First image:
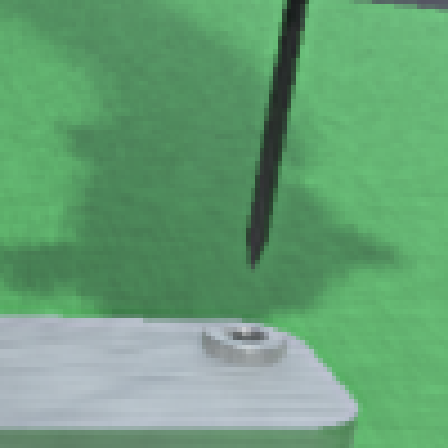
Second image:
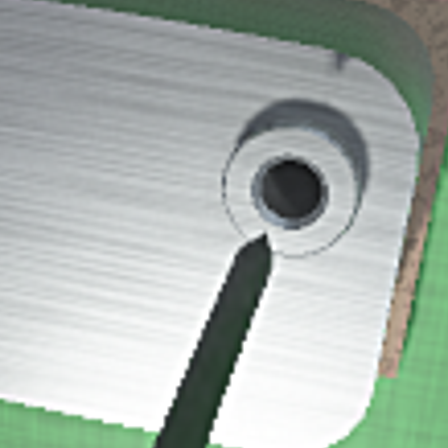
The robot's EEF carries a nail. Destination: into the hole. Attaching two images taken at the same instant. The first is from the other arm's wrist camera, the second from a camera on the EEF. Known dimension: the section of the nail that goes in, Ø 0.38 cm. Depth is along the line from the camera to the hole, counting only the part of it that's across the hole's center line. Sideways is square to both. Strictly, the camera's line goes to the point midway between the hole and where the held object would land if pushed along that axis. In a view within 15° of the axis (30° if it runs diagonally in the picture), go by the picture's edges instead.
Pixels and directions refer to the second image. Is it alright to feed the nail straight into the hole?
No. Tilt the nail's tail end 5° to the near side, pivoting on its leading end. Then guide it straight in.
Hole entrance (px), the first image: x=245, y=334
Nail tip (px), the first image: x=251, y=269
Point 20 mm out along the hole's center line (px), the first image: x=259, y=225
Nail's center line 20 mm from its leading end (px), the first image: x=270, y=160
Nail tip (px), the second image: x=265, y=235
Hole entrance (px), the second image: x=289, y=192
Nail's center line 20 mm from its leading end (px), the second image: x=223, y=337
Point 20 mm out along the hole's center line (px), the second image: x=255, y=261
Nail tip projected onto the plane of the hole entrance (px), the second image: x=285, y=196
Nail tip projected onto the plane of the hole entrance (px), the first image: x=243, y=335
